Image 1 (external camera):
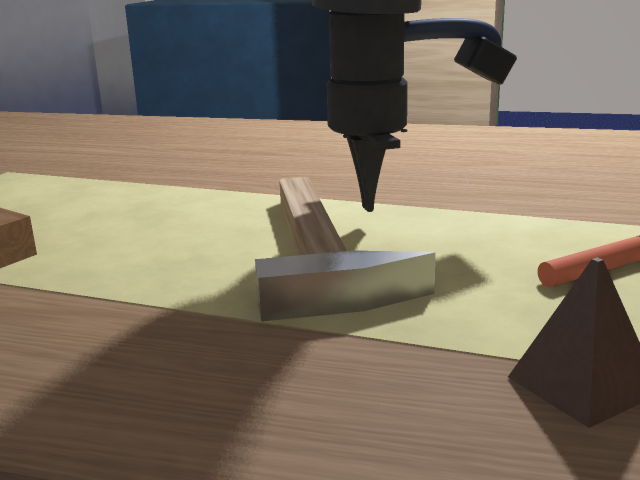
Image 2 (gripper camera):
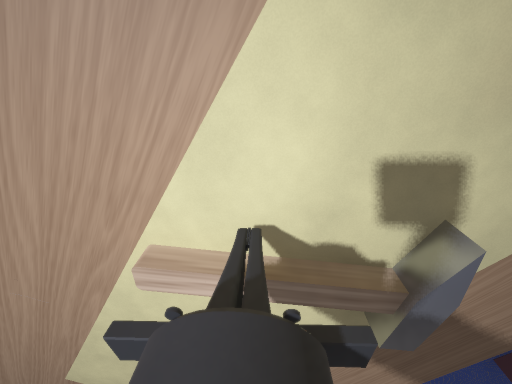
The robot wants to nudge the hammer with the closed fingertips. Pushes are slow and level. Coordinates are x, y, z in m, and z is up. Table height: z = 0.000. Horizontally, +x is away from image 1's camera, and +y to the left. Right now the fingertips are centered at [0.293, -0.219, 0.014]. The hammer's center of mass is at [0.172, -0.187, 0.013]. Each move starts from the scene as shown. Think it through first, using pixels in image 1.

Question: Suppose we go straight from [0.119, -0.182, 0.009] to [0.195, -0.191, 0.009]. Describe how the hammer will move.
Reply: Center of mass: [327, 276]
Path: [319, 323] to [334, 267]
Looking along the push, its line passes 0.001 m right of the center of mass.
That leaves almost no lever to turn it.
Answer: It slides along with almost no turn.

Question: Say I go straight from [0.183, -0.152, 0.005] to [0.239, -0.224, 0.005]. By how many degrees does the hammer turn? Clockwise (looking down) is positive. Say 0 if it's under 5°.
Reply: Center of mass: [327, 276]
Path: [272, 283] to [379, 247]
Looking along the push, its line passes 0.030 m left of the center of mass.
Pushing on the left turns it clockwise.
Answer: 42

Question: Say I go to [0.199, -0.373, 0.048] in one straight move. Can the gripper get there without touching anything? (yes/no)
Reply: Path of the gripper's tip: [367, 209] to [623, 200]
Height above the table: 0.014 m to 0.048 m
Nothing is in the way.
Answer: yes

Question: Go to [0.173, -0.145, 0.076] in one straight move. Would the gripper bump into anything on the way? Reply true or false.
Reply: Path of the gripper's tip: [367, 209] to [252, 179]
Height above the table: 0.014 m to 0.076 m
Nothing is in the way.
Answer: false

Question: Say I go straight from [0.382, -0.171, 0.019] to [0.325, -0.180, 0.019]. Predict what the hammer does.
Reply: Center of mass: [327, 276]
Path: [306, 172] to [317, 192]
Looking along the push, its line passes 0.018 m left of the center of mass.
The fingertip meets that side 45° from head-on, so it slides along it, and the force ends up near the center of mass.
Answer: It slides along with almost no turn.

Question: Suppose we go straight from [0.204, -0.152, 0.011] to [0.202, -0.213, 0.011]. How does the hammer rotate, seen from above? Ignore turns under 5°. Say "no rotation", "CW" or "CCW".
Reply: Center of mass: [327, 276]
Path: [273, 261] to [367, 260]
Looking along the push, its line passes 0.031 m left of the center of mass.
Pushing on the left turns it clockwise.
Answer: CW

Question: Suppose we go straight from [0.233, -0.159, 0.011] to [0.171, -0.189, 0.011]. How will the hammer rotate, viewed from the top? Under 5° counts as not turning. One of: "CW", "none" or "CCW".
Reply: Center of mass: [327, 276]
Path: [286, 244] to [331, 280]
Looking along the push, its line passes 0.001 m left of the center of mass.
The fingertip meets that side 74° from head-on, so it slides along it, and the force ends up left of the center of mass.
That turns it clockwise.
Answer: CW
